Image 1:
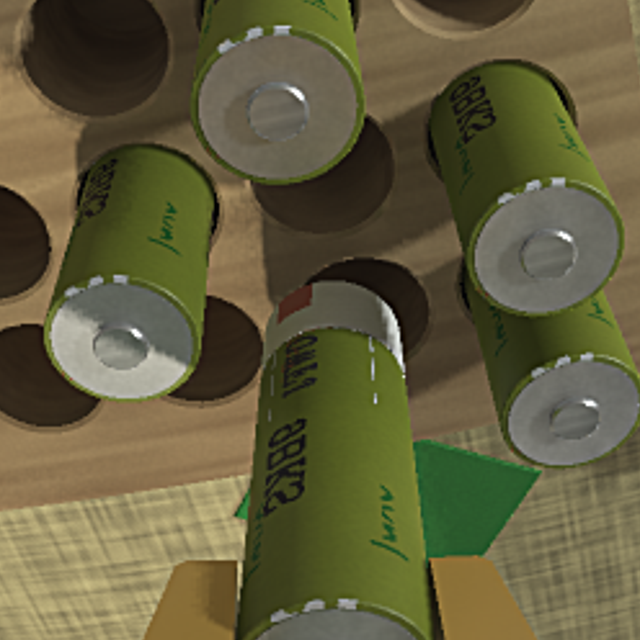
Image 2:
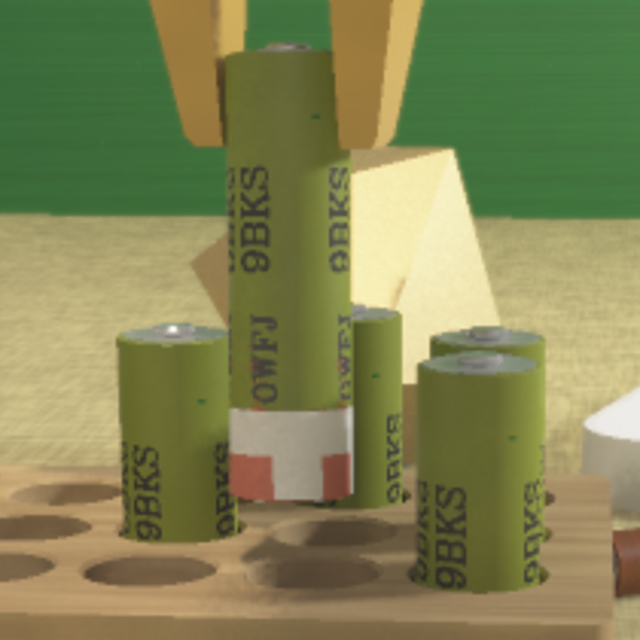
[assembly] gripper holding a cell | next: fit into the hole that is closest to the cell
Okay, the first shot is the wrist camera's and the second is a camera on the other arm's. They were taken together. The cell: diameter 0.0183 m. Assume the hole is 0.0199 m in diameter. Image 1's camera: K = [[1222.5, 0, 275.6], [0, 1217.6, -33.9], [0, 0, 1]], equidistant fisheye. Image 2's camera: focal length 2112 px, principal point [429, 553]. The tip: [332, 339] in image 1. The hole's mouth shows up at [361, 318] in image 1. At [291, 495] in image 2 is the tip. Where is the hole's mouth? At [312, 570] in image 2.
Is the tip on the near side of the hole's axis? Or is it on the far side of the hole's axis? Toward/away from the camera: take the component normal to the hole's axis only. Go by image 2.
Far side

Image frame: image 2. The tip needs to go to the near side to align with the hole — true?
Yes

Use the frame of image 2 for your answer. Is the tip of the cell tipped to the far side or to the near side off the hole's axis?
Near side

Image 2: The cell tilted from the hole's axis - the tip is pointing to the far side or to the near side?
Near side
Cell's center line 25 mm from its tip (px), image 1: [333, 439]
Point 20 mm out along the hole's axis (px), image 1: [370, 403]
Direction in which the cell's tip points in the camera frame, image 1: [0.04, -0.19, 0.98]
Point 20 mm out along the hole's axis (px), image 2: [310, 439]
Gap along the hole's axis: 10.4 mm
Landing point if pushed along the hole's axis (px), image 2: [292, 562]
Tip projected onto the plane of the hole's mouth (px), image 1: [329, 298]
